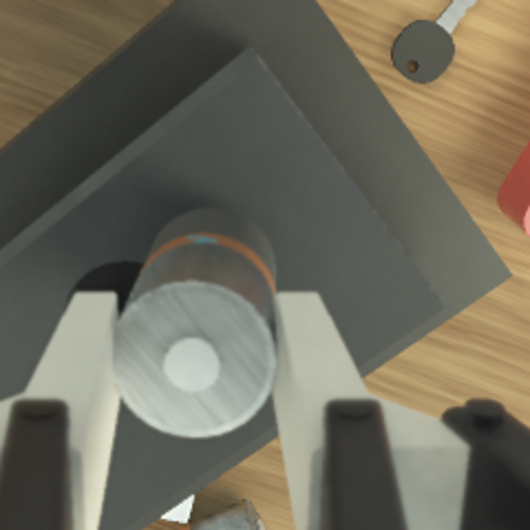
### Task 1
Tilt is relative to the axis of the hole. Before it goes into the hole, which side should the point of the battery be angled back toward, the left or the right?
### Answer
It should be angled back toward the left.

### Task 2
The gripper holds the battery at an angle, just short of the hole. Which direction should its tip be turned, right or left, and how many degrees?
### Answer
Left, 4 degrees

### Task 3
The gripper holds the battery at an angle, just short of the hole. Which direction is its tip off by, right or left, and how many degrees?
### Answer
Right, 4 degrees

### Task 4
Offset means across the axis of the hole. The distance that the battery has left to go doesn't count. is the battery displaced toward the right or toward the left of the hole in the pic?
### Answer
toward the right

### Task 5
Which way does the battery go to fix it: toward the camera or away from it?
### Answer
Away from the camera, 14.0 mm.

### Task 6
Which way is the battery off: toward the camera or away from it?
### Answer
Toward the camera, 14.0 mm.

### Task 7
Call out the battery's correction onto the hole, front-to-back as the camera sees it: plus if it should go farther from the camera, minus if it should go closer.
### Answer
+14.0 mm
